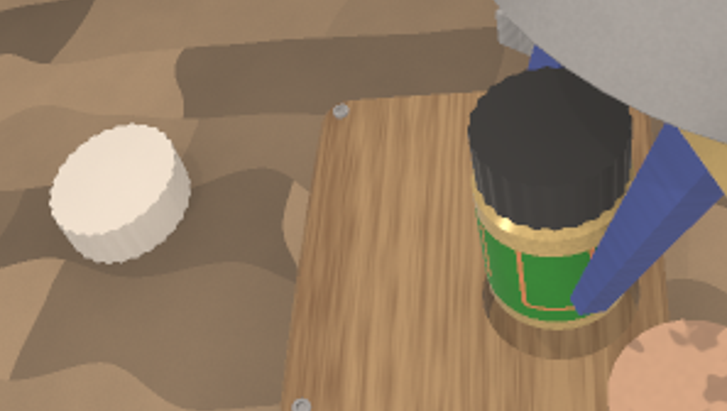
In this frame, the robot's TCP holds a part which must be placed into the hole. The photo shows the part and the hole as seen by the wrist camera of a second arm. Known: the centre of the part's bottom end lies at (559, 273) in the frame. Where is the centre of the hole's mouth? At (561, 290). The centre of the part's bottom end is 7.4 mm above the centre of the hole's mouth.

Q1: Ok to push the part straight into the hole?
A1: Yes. It's lined up and straight, so slide it straight in.

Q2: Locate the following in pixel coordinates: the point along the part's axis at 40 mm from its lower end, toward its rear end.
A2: (551, 149)

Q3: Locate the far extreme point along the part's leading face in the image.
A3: (556, 224)

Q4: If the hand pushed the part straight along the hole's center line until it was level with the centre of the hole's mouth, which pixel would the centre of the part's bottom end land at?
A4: (560, 291)

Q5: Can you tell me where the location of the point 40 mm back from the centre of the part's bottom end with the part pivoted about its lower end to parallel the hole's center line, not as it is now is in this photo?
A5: (551, 150)

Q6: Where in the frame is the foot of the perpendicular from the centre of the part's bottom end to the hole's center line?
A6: (559, 271)
